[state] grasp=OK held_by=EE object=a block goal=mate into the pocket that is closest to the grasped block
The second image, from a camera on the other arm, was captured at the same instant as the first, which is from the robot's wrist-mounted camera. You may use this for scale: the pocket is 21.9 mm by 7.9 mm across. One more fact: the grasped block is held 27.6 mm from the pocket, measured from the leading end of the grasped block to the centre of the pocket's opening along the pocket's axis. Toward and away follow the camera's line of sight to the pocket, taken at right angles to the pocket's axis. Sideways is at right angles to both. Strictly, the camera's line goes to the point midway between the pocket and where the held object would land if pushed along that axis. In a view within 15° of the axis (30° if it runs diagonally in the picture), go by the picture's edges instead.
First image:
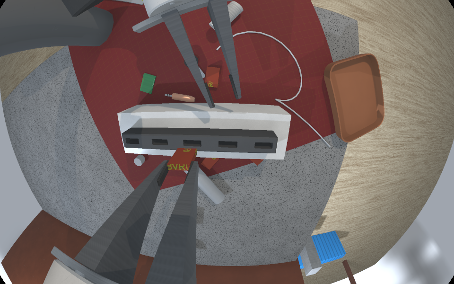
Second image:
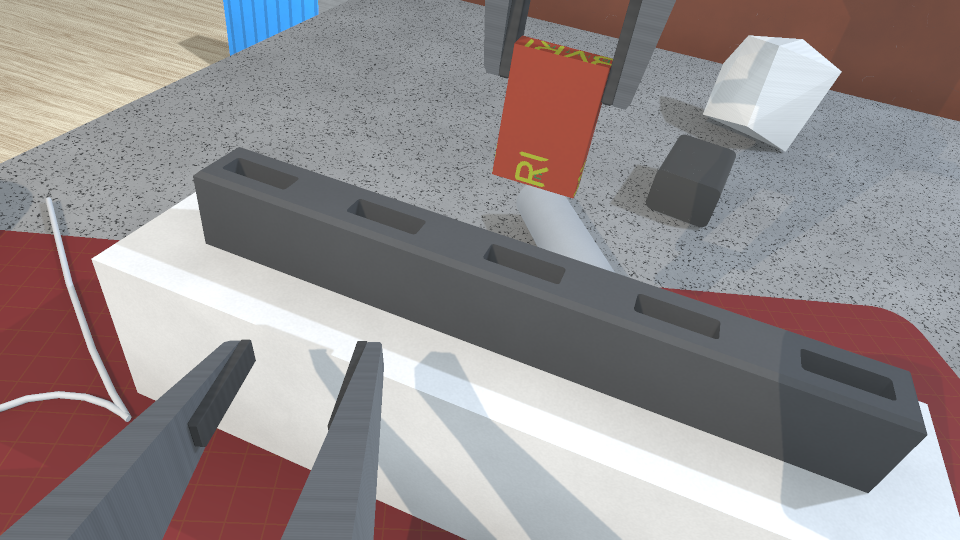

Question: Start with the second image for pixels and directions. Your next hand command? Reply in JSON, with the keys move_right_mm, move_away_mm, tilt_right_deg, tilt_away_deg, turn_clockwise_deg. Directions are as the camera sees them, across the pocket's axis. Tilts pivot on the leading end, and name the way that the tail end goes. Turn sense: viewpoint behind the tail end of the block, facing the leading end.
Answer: {"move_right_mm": 2.0, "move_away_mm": 3.4, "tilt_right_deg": 0, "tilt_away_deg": 0, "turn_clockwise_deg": 1}
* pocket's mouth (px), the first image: x=192, y=143
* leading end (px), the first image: x=187, y=151
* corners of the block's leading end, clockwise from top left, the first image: x=177, y=148, x=196, y=148, x=197, y=154, x=178, y=153
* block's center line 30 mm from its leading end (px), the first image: x=178, y=166
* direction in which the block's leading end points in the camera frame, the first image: [0.03, -0.40, 0.92]
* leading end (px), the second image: x=535, y=180
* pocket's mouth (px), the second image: x=524, y=263
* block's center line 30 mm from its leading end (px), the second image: x=563, y=55
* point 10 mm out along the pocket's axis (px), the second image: x=531, y=233
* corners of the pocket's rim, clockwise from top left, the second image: x=491, y=243, x=566, y=268, x=559, y=285, x=482, y=258
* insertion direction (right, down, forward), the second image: [-0.14, 0.77, 0.63]
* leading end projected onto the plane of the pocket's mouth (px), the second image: x=515, y=269
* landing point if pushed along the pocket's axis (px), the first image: x=193, y=140
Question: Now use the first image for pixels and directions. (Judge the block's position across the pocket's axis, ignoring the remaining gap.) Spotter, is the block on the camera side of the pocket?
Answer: Yes
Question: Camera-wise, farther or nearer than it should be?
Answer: Nearer
